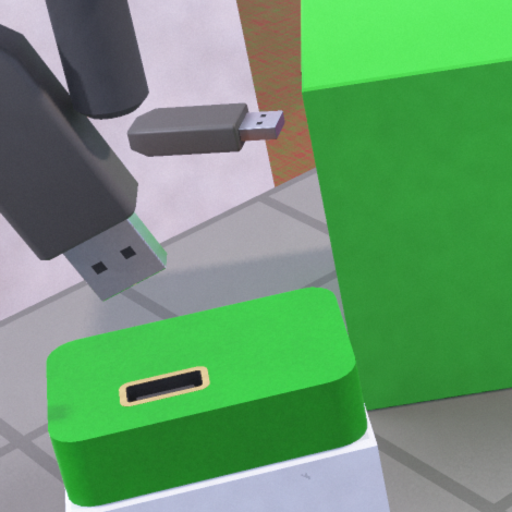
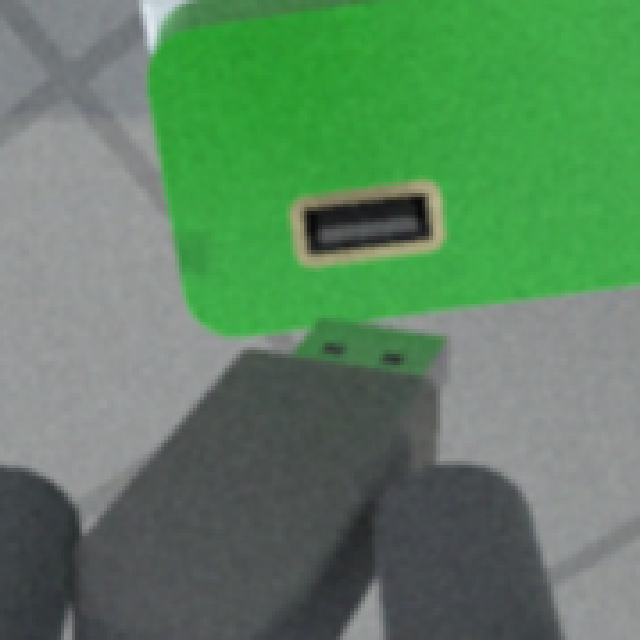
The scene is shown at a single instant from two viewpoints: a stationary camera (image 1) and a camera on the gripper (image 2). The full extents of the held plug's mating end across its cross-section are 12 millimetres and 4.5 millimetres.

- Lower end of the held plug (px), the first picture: [135, 278]
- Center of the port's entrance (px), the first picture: [164, 386]
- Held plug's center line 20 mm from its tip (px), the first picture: [60, 185]
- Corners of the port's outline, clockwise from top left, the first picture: [125, 387], [200, 369], [203, 385], [127, 403]
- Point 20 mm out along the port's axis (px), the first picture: [138, 284]
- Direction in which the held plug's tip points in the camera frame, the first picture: [0.46, 0.72, 0.52]
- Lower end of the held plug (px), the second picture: [383, 348]
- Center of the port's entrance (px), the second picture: [367, 224]
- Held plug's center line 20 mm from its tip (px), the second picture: [304, 459]
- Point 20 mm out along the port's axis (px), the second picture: [377, 301]
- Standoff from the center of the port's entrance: 22.9 mm
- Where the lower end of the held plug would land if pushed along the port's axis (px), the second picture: [371, 254]
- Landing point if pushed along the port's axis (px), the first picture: [165, 396]
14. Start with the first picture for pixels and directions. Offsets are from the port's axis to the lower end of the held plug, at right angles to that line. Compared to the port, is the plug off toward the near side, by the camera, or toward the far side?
Toward the near side, 3.2 mm.
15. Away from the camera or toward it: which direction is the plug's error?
Toward the camera.
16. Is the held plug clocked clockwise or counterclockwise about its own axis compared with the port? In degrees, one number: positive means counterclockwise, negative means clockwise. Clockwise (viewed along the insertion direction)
-8
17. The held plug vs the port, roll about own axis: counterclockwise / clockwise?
Clockwise
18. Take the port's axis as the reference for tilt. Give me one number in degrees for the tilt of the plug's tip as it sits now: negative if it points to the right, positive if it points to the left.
-22°
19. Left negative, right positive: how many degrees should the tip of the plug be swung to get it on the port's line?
-22°
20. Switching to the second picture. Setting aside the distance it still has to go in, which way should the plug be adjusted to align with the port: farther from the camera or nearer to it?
Nearer
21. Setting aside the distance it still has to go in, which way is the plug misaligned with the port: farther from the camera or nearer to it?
Farther
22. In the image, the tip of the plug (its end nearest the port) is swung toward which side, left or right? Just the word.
right
